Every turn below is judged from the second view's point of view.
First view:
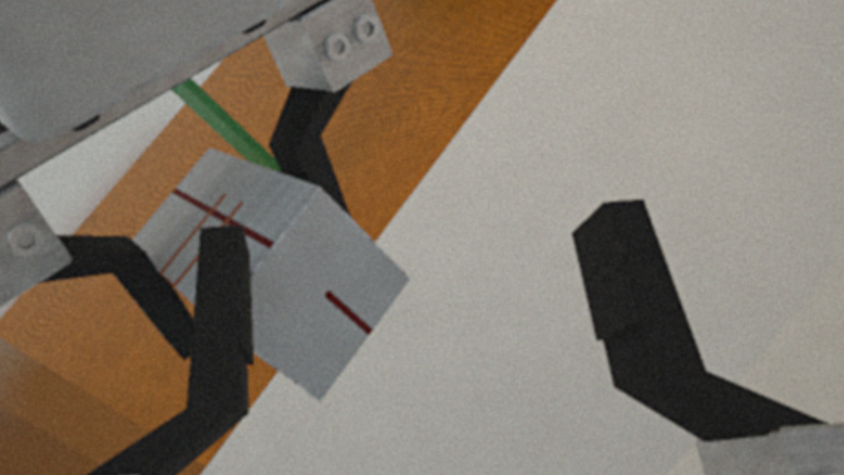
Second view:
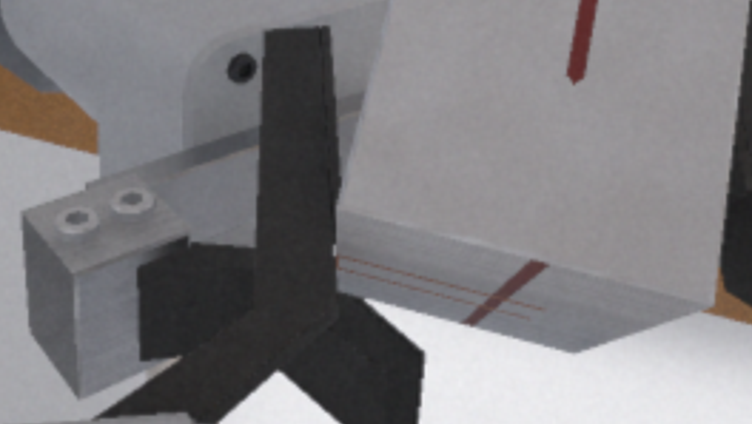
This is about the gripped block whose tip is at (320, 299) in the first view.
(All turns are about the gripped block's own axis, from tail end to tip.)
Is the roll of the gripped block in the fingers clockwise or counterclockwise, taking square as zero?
Clockwise
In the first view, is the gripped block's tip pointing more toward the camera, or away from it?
Toward
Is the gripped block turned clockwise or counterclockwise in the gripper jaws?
Clockwise
